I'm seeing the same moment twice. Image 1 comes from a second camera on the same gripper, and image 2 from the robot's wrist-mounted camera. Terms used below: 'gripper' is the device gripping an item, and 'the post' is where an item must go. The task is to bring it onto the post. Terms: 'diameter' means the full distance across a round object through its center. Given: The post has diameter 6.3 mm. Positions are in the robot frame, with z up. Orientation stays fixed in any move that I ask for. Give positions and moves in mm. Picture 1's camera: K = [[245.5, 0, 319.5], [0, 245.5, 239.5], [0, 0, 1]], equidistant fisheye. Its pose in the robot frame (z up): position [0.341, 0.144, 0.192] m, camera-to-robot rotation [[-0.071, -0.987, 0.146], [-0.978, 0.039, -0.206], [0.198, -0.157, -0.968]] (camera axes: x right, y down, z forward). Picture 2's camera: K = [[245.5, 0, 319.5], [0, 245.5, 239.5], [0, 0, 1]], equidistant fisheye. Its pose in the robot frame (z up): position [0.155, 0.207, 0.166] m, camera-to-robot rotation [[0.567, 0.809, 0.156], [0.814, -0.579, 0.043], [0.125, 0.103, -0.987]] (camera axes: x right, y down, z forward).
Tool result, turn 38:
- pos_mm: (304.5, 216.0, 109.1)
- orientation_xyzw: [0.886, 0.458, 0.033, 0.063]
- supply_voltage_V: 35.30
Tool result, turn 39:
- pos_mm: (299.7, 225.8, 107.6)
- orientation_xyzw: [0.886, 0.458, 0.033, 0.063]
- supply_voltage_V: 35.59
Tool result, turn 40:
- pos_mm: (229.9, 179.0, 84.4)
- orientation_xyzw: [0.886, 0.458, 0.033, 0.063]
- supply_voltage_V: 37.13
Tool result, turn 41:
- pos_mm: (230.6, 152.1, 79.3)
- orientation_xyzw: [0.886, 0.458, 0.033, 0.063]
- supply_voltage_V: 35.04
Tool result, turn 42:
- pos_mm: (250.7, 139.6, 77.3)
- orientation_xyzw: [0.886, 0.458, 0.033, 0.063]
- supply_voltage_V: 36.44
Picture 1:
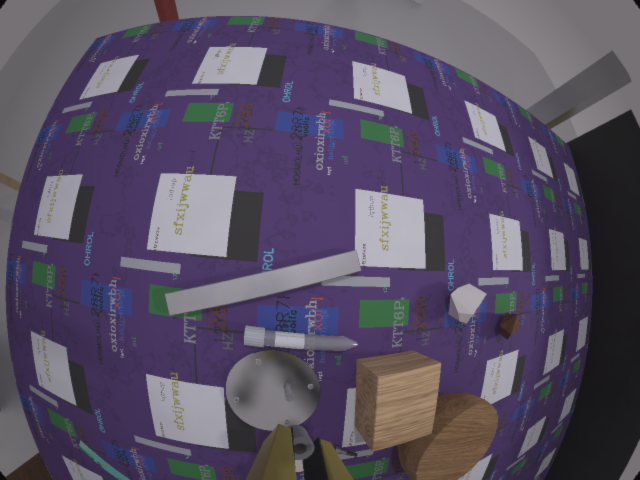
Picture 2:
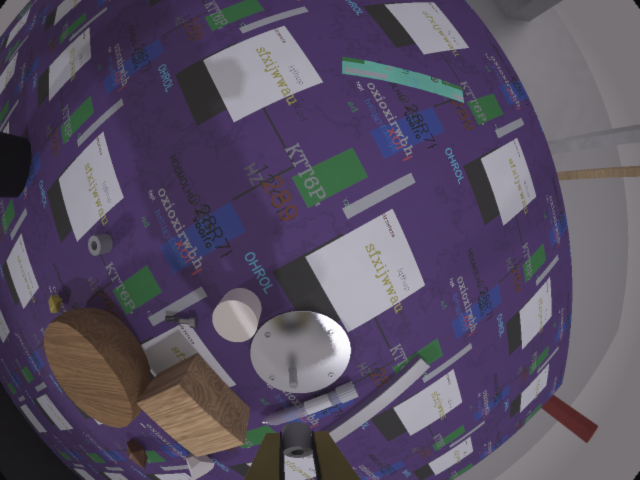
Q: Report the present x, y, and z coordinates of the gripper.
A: (250.7, 139.6, 77.3)
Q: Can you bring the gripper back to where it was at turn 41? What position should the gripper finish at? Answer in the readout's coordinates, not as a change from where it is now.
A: (230.6, 152.1, 79.3)
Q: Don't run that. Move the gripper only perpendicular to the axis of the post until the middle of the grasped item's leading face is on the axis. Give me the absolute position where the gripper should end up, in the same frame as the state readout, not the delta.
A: (253.5, 137.6, 77.3)
